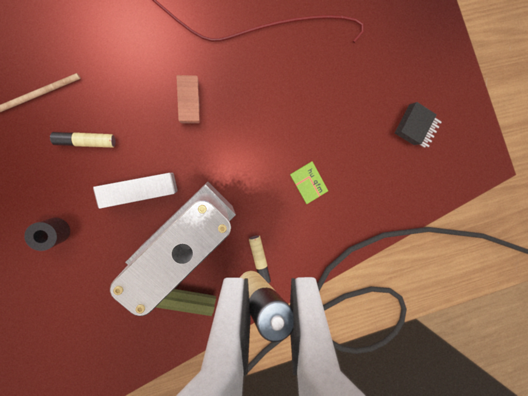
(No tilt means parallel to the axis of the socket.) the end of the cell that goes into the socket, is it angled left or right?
left

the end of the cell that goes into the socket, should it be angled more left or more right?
right

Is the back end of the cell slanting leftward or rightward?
It slants rightward.

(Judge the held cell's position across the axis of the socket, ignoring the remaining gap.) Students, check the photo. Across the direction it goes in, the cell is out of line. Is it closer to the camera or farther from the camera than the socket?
Closer

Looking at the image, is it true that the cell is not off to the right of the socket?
No

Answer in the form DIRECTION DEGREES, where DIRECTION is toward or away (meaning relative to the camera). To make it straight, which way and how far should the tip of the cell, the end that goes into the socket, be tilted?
toward 9.6

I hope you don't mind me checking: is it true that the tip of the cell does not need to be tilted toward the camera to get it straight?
No
